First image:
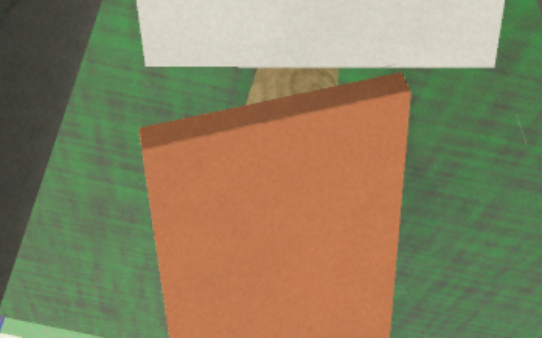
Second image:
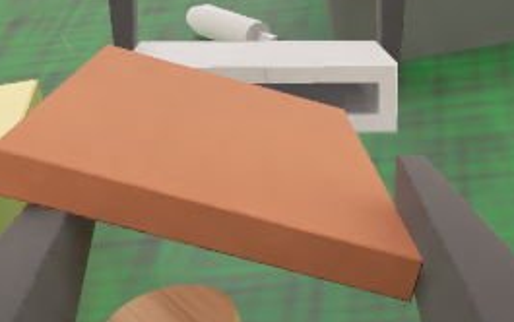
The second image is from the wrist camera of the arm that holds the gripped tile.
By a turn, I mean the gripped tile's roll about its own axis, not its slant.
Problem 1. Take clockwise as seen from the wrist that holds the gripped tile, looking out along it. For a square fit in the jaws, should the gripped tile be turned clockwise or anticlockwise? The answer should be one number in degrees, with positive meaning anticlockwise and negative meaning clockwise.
16
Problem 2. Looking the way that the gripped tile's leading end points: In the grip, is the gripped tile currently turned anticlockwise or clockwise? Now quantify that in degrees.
clockwise, 16 deg
